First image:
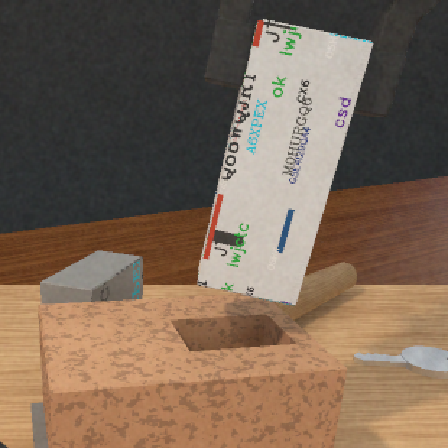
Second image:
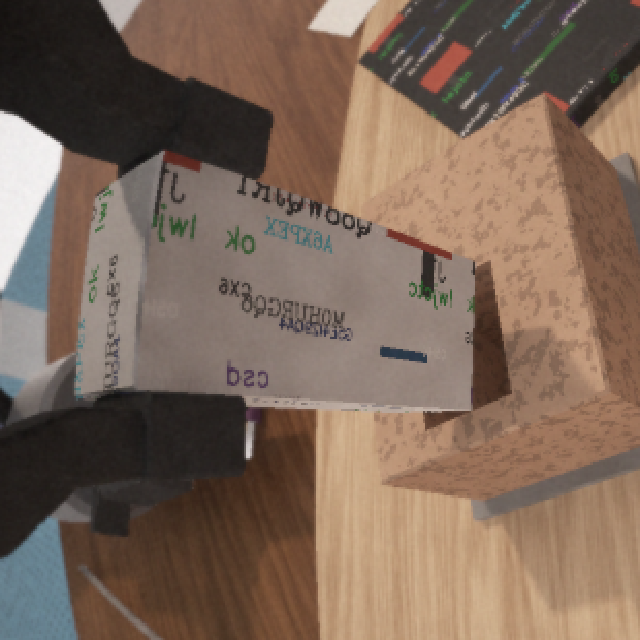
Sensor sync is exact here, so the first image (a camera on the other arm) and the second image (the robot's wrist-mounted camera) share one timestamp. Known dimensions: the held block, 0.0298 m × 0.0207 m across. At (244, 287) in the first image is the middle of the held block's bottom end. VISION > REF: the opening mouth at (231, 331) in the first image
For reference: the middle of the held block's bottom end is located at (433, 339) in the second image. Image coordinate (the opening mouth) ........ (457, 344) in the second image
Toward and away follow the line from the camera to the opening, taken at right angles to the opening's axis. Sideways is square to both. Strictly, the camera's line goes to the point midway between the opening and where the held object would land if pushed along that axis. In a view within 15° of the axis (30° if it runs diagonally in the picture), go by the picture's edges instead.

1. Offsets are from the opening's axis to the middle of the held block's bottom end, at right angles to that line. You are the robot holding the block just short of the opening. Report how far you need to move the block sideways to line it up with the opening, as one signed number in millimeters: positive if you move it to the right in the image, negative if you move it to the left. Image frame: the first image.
-2.9 mm

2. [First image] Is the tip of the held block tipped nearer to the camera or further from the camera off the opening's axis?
Nearer

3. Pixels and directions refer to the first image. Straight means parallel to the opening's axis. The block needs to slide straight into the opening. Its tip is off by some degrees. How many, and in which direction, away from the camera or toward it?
4 degrees, toward the camera.

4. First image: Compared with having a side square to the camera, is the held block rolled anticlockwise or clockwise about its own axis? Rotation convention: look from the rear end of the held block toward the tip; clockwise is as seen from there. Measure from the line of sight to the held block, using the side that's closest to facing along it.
Anticlockwise

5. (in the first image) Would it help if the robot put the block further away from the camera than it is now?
No

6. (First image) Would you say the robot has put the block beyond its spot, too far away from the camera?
Yes

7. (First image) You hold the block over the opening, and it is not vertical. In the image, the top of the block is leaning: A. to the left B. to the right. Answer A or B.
B

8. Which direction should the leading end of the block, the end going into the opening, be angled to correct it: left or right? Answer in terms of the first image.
right

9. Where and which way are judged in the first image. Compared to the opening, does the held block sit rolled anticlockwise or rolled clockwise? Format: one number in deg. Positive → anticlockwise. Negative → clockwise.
-18

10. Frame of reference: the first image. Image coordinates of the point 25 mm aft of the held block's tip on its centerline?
(264, 207)

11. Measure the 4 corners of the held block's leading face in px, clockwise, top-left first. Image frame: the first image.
(199, 270), (285, 288), (293, 306), (198, 285)

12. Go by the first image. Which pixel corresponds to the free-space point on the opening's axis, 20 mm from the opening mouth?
(236, 270)

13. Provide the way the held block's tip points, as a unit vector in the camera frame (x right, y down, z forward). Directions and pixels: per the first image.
[-0.19, 0.91, 0.37]

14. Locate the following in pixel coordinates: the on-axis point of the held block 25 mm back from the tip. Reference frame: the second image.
(348, 322)

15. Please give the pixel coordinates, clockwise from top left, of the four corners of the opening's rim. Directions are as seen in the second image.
(411, 302), (490, 259), (512, 393), (425, 431)

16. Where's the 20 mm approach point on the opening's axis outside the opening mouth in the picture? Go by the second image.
(396, 317)

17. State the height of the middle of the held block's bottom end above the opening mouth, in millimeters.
13.3 mm

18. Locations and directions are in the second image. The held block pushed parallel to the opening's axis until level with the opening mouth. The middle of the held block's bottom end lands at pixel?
(472, 356)

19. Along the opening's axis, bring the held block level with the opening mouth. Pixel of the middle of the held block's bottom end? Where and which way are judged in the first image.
(240, 326)

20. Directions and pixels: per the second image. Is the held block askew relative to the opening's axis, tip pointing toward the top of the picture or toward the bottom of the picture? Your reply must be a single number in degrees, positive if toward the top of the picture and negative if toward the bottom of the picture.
+7

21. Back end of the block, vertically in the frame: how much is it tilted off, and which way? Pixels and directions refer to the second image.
7°, down

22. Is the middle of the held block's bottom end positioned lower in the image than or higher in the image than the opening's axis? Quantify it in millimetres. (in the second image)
Lower, 1.0 mm
